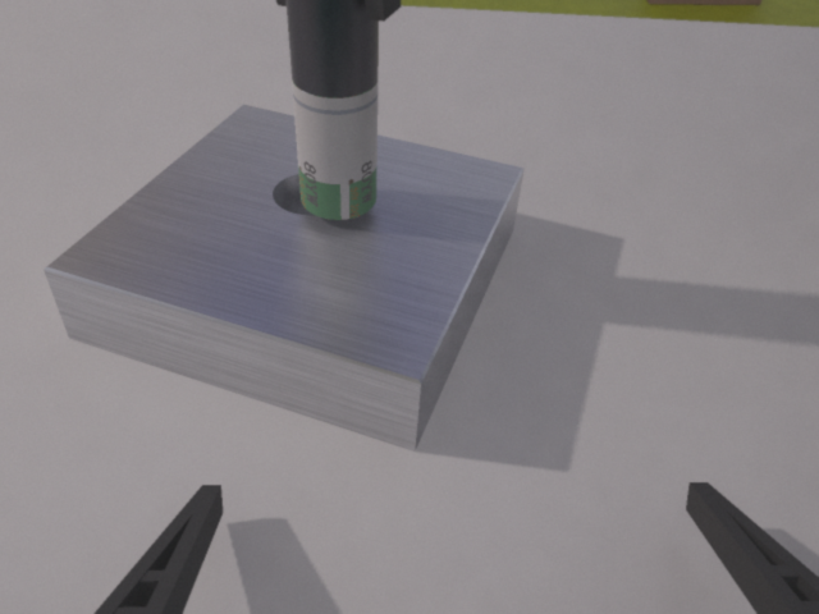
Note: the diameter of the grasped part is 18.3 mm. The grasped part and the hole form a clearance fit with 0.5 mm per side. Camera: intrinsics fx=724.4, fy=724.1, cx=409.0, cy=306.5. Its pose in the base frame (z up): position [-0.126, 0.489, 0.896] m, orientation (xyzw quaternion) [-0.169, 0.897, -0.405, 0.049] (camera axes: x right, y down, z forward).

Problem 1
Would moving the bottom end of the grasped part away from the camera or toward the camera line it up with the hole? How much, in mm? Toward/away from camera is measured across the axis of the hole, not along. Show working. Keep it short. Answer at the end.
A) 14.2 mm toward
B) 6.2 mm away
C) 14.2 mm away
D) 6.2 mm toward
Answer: Leading end at [338, 198], hole at [311, 193]
Gap along the axis ≈ 2.5 mm
Pushed straight in, it lands at [339, 206]
Its miss has a component of 14.0 px toward the camera
Scale that way ≈ 2.26 px/mm
Offset = 14.0 / 2.26 = 6.2 mm
Final answer: B
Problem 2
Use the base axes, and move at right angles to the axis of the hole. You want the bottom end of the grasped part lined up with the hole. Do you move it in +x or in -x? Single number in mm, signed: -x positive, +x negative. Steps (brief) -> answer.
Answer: Move right ≈ -6.6 mm, along [-0.90, -0.44, 0.00]
Move away from the camera ≈ 6.2 mm, along [0.44, -0.90, 0.00]
x: -6.6 × -0.9 + 6.2 × 0.44 = 8.7 mm
Final answer: -8.7
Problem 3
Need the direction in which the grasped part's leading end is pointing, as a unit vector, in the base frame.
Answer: [0.01, -0.04, -1.00]
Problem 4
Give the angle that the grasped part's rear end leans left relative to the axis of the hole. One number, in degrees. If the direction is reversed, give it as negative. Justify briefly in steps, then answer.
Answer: Leading end at [338, 198]
30 mm back along its center line: [335, 82]
If it were straight, that would be at [336, 80]
The difference has a component of 1.5 px left
At about 4.69 px/mm, that's 1.5 / 4.69 = 0.3 mm
Its rear end leans asin(0.3 / 30) = 1° that way, so its leading end points right
Final answer: +1
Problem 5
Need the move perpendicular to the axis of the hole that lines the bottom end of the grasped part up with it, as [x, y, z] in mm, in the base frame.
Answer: [8.7, -2.6, 0.0]
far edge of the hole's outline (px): [311, 172]
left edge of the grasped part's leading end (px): [301, 198]
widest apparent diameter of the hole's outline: 78 px
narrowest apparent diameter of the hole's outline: 42 px
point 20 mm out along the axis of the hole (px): [308, 119]
